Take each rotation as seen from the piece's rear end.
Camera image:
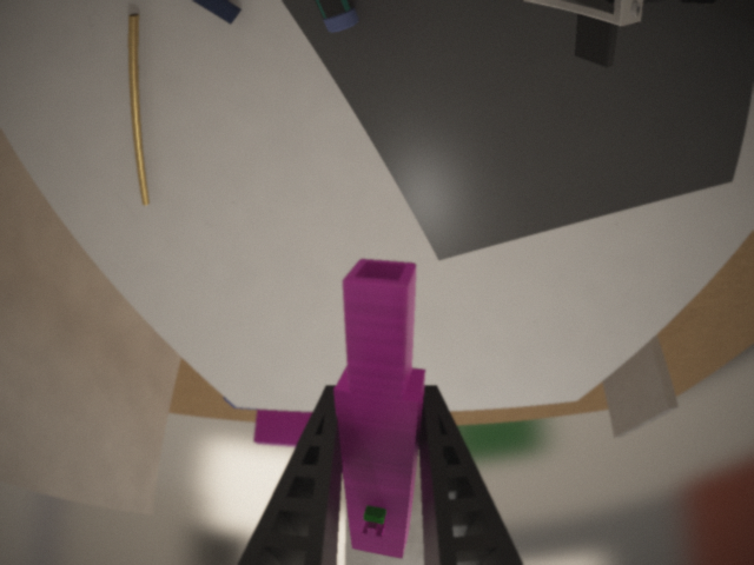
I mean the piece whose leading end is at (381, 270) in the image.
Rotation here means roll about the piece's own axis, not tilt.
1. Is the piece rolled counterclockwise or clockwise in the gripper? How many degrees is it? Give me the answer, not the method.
13.1° counterclockwise
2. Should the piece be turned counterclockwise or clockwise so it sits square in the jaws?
Clockwise
